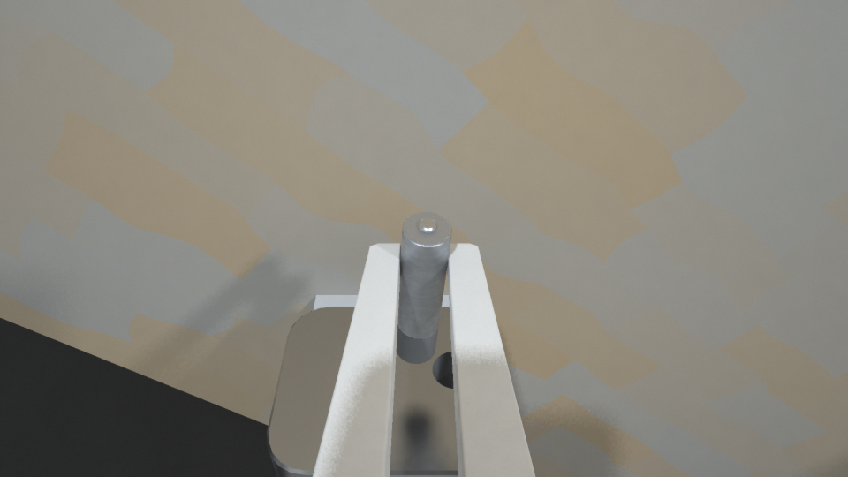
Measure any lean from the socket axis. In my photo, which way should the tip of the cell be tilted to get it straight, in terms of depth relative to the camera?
Toward the camera
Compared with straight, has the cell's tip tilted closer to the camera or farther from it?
Farther from the camera.
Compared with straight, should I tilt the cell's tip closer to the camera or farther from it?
Closer to the camera.
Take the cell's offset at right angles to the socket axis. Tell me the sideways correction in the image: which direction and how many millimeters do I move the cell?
Right, 10.9 mm
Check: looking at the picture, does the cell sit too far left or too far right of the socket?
Too far left
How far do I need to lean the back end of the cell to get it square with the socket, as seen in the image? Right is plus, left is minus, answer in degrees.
-4°
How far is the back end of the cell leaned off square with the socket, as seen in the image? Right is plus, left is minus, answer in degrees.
4°
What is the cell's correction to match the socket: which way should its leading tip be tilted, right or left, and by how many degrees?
Right, 4 degrees
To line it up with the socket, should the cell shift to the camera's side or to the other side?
the other side
